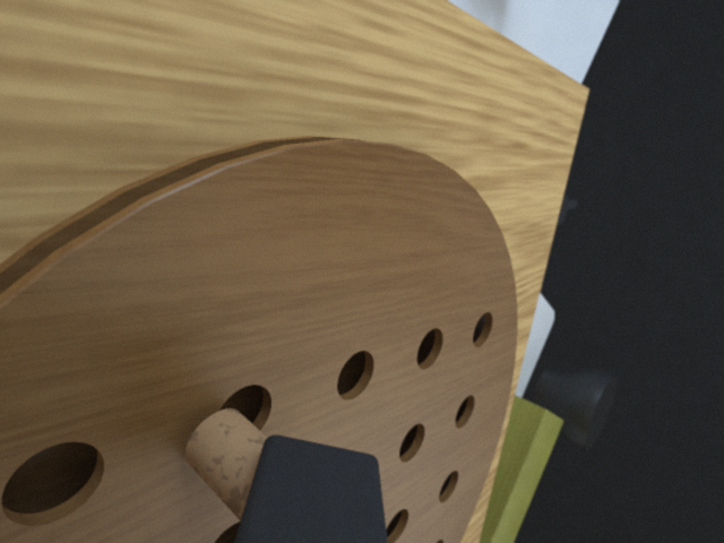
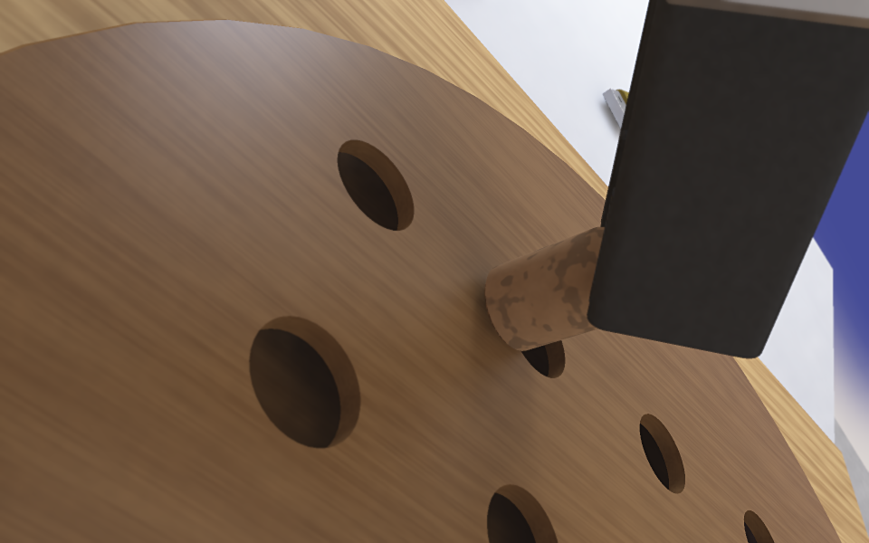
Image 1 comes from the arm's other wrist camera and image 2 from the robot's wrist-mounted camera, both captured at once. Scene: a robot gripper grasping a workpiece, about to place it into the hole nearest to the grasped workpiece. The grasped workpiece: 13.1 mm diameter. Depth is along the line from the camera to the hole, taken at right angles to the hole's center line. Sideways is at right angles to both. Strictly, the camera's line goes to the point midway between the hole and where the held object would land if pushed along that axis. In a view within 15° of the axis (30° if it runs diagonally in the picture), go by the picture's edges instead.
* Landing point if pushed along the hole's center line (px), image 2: [504, 311]
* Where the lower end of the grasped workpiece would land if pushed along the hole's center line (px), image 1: [211, 433]

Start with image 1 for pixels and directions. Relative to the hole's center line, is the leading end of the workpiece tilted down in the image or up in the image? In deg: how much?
1° up
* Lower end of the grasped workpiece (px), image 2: [510, 308]
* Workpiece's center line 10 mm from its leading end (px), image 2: [568, 288]
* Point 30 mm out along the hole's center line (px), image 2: [718, 243]

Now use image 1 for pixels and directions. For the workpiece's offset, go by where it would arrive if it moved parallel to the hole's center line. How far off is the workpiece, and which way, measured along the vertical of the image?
6.8 mm toward the bottom

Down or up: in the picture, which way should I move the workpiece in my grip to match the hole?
up

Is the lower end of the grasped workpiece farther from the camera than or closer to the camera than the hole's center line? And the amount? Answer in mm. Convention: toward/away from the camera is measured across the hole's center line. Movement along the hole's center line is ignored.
4.0 mm closer
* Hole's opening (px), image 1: [244, 415]
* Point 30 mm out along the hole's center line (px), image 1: [342, 496]
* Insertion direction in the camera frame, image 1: [-0.72, -0.27, 0.64]
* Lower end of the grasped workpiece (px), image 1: [213, 436]

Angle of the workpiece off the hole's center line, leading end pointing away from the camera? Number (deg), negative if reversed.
-9

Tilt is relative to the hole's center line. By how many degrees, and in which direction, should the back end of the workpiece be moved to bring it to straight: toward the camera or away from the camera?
9°, toward the camera
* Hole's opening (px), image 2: [537, 335]
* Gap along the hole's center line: 1.0 mm
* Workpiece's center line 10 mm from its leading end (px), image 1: [244, 466]

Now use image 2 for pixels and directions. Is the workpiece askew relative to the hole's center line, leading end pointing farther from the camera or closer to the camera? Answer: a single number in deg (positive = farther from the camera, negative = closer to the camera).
+3

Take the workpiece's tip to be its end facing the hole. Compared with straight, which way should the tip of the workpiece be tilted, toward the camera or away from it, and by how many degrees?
Toward the camera, 3°
